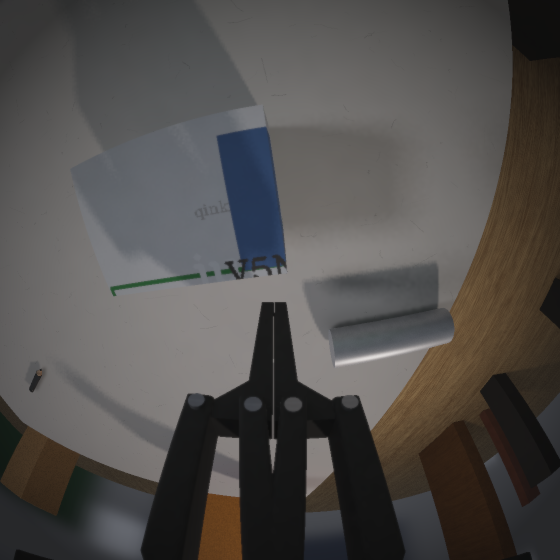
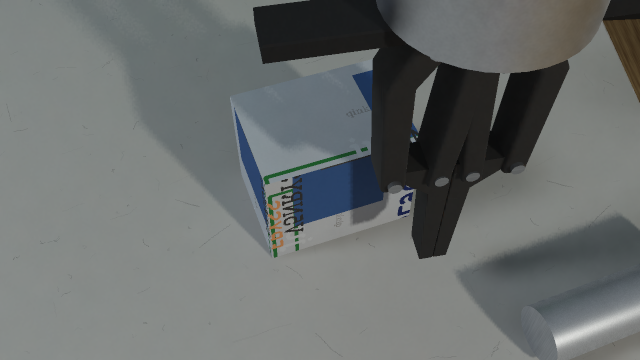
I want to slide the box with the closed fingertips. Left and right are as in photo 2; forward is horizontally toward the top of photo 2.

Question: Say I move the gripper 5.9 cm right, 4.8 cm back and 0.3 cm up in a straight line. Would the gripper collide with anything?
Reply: No
